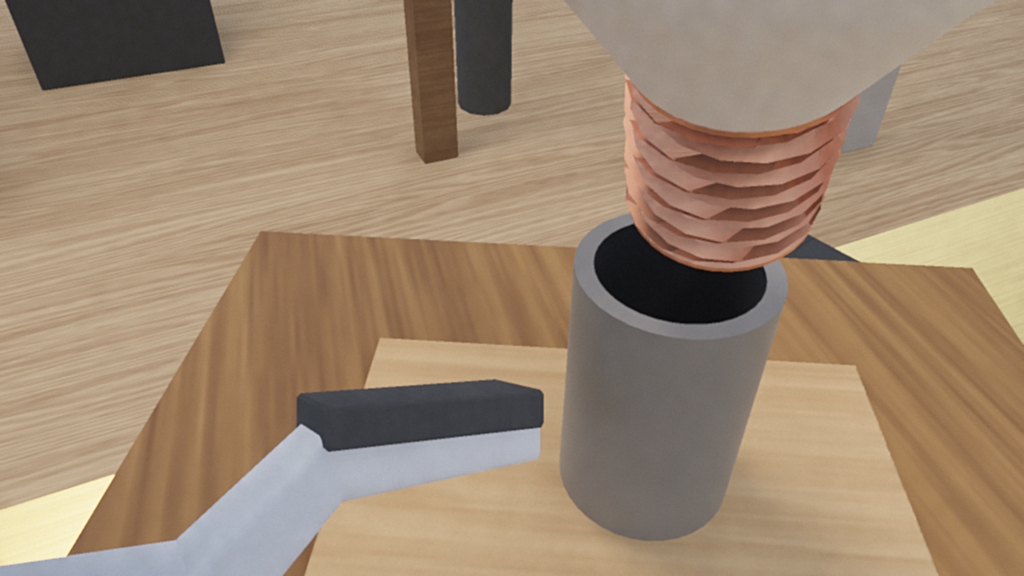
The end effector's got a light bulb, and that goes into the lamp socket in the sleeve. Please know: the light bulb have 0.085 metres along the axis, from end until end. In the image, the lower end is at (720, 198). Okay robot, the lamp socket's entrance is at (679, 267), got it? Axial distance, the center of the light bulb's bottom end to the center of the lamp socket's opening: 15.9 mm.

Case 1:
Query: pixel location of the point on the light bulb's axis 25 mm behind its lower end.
(743, 50)
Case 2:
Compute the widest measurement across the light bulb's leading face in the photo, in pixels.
178 px
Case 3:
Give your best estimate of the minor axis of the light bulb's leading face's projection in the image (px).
134 px
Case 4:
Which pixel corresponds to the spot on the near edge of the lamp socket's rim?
(667, 321)
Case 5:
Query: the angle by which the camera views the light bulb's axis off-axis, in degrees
40°
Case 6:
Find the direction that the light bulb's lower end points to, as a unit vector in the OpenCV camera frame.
[0.13, 0.54, 0.83]
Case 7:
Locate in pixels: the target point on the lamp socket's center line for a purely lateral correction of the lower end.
(695, 178)
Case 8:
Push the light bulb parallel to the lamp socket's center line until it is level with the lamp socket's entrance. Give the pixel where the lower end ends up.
(700, 288)
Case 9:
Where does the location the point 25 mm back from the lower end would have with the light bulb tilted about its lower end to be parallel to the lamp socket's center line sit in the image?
(759, 13)
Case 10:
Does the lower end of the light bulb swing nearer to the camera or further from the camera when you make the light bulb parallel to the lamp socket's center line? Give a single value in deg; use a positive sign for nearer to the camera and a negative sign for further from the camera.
19
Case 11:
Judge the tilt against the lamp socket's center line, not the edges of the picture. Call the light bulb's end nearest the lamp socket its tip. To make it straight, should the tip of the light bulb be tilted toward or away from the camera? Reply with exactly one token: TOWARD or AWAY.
TOWARD
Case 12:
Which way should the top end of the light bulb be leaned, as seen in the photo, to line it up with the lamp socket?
Right
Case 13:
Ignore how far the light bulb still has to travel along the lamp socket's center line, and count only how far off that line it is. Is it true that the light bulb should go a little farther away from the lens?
Yes
